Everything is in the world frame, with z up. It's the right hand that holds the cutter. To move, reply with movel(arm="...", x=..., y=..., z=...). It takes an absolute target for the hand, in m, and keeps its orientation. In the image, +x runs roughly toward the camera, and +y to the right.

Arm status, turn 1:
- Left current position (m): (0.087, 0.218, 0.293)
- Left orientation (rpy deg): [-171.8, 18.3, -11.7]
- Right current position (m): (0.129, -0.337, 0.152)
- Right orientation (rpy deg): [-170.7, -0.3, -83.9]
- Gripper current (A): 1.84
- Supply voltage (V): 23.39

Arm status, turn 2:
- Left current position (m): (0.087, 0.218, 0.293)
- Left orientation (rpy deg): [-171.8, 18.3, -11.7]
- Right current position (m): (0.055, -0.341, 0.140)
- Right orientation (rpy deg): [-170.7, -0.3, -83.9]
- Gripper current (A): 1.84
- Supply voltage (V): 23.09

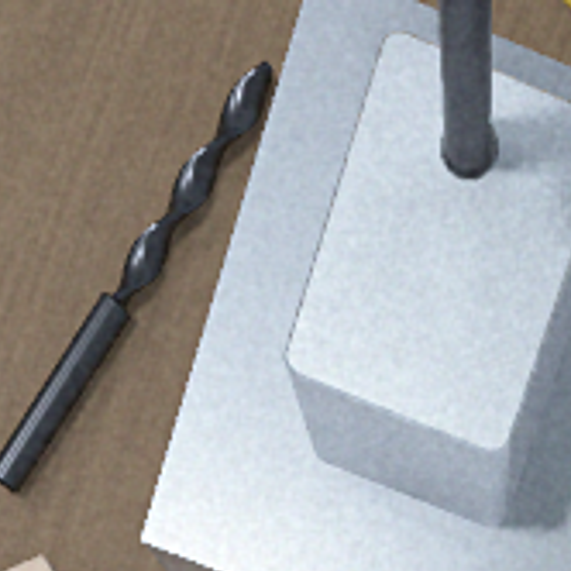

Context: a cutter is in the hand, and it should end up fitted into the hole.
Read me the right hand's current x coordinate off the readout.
0.055
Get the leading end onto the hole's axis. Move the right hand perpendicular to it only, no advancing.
movel(arm="right", x=0.055, y=-0.341, z=0.140)
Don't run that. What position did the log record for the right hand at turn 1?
(0.129, -0.337, 0.152)
